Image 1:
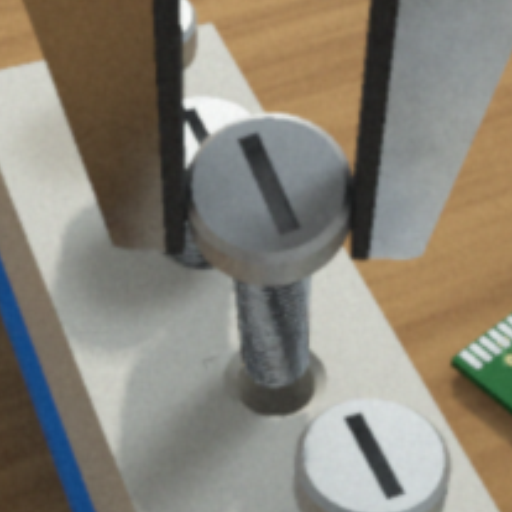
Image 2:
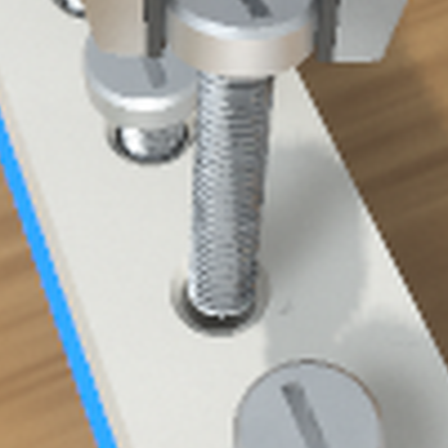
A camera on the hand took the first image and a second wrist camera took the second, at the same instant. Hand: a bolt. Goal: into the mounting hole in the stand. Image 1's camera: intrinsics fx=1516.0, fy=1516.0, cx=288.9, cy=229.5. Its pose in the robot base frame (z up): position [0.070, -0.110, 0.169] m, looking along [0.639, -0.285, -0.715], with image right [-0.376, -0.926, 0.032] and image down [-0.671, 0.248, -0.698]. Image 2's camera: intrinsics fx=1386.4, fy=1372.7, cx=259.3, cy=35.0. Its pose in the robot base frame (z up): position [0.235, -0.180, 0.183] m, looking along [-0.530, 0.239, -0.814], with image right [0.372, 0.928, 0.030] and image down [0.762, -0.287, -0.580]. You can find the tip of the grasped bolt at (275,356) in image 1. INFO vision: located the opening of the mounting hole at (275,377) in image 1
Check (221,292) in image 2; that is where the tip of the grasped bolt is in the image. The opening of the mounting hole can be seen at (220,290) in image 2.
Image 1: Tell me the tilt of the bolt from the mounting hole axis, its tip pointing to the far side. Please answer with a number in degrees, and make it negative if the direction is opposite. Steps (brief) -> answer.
If it were straight, the bolt would be seen about 40° from end-on
It's seen about 21° from end-on
Its top leans 40 - 21 = 19° to the near side, so its tip points to the far side
Answer: 19
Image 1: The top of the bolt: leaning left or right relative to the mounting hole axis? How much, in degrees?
2° left
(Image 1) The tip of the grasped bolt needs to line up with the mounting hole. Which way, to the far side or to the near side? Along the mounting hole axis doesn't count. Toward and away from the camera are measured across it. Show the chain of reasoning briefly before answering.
Image 1: tip at (275,356), mounting hole at (275,377)
Image 2: tip at (221,292), mounting hole at (220,290)
Let g be the gap along the axis, d the offset away from image 1's camera, and s the offset to the right in image 1
s ≈ -0.2 mm
In image 1 it looks 2.5 mm out along the axis: 0.63 g + 0.78 d = 2.5
In image 2 it looks -0.3 mm out along the axis: 0.42 g - 0.91 d + 0.03 s = -0.3
Solving: g = 2.3 mm, d = 1.4 mm
Answer: near side
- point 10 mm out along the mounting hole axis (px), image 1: (278,320)
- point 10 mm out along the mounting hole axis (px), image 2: (220,252)
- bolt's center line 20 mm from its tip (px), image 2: (230,162)
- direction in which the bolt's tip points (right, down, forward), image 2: [-0.07, 0.81, 0.58]
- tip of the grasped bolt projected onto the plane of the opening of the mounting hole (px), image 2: (221,300)
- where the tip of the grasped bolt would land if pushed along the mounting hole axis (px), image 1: (274,368)
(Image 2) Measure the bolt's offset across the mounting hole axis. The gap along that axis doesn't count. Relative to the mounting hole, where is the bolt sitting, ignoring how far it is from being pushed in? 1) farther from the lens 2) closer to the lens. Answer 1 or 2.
2
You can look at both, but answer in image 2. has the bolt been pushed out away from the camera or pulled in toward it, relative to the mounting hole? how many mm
pulled in toward the camera, 1.3 mm
